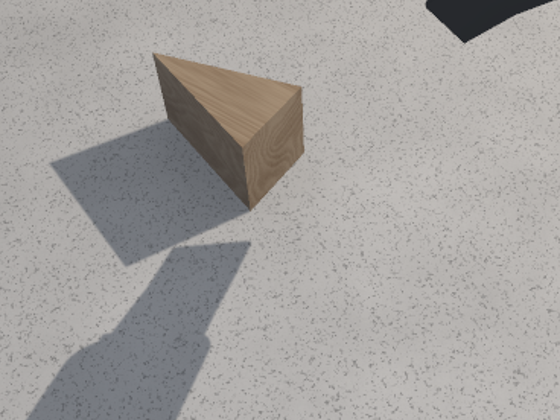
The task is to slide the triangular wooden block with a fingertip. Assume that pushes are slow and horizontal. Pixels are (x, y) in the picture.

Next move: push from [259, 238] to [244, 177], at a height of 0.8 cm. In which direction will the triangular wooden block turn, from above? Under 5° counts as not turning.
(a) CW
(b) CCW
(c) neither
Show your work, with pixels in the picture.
In the picture, it goes mostly up.
The center of mass is at [235, 128]. Projected to the push's height, it's at [238, 146].
The push's line passes through the center of mass.
Pushing up, through the center of mass, slides it with almost no turn.
Answer: c
